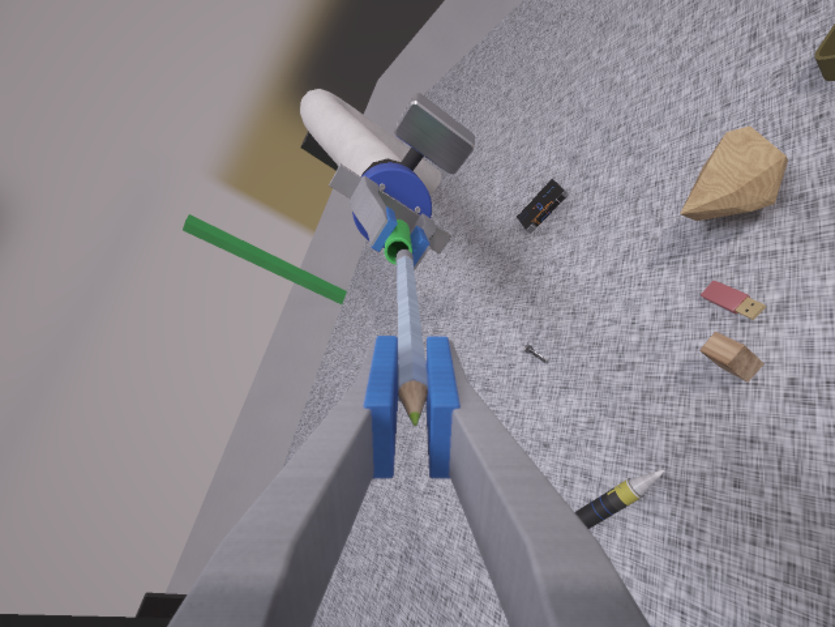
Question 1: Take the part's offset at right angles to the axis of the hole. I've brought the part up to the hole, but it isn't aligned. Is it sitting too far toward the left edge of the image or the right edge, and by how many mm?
The right edge, 3.4 mm
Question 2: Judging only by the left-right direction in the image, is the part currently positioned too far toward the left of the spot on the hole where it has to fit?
No
